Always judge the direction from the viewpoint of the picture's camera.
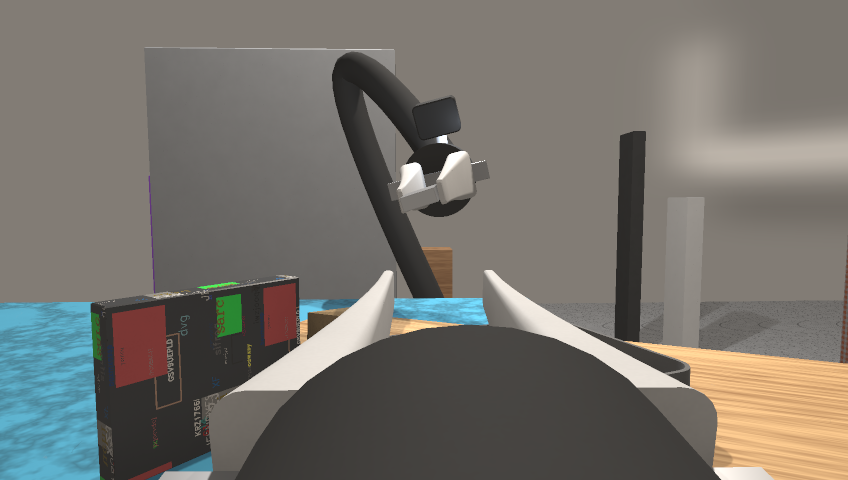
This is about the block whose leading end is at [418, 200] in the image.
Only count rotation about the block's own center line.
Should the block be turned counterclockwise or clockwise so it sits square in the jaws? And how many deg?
Clockwise, 5°

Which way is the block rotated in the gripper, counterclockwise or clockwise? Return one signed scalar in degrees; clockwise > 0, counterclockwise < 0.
-5
